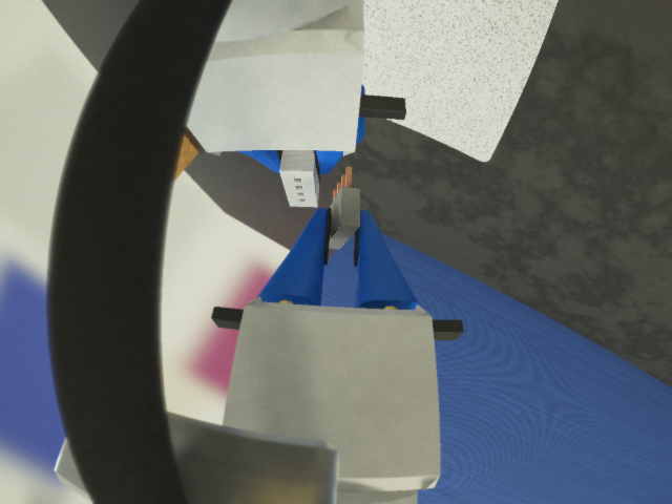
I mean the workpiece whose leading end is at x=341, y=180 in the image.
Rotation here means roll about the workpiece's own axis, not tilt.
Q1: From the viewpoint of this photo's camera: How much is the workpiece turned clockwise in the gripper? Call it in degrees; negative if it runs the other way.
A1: 15
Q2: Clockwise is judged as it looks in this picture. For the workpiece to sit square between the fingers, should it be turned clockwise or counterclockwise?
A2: counterclockwise
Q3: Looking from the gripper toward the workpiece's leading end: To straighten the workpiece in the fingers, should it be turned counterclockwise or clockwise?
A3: counterclockwise
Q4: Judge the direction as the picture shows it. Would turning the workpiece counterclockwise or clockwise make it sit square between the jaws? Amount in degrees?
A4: 15° counterclockwise
